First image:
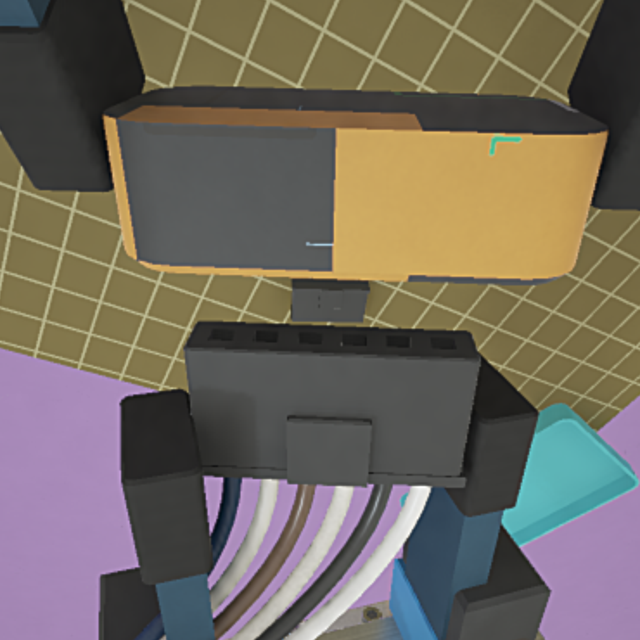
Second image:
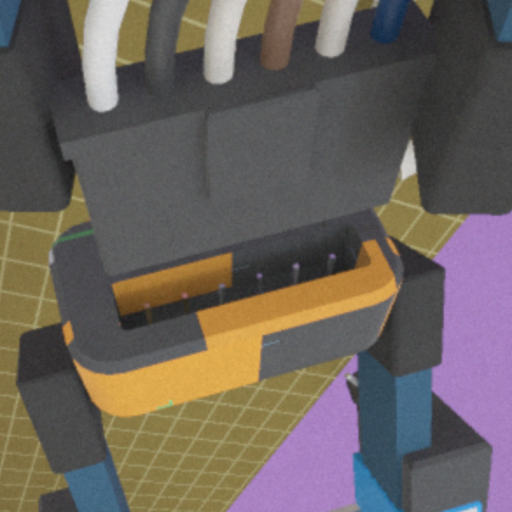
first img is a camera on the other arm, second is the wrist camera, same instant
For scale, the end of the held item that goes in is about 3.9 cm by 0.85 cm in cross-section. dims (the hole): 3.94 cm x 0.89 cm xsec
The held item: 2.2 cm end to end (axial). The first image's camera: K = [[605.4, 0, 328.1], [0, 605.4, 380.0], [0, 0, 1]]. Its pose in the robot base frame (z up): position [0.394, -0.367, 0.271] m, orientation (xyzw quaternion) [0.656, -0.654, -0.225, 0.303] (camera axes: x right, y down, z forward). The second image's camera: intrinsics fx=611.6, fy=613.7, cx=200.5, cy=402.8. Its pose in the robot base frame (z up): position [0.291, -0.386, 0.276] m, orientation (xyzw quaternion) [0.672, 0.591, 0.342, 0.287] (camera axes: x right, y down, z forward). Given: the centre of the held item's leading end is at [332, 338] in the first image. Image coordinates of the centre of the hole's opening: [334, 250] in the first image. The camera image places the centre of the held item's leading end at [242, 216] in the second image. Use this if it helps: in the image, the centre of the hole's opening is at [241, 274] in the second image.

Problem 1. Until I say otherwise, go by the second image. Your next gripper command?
It's lined up and straight, so push it straight in.
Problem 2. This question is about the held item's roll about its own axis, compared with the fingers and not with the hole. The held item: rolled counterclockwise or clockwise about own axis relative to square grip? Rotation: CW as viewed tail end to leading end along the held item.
Counterclockwise
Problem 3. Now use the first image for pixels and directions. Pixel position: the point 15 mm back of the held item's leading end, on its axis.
[329, 427]
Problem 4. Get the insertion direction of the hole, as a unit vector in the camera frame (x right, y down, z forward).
[0.02, -0.85, -0.53]
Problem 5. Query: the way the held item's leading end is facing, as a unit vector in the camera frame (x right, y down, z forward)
[0.02, -0.85, -0.53]
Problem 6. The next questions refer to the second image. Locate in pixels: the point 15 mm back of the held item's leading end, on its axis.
[244, 122]
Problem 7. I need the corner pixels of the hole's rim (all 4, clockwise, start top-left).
[109, 284], [351, 221], [373, 264], [122, 332]
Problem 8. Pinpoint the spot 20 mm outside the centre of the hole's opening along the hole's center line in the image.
[243, 173]
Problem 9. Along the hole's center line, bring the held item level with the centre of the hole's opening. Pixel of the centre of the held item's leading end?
[240, 274]
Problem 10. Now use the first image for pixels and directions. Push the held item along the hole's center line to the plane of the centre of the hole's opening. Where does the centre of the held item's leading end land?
[334, 250]
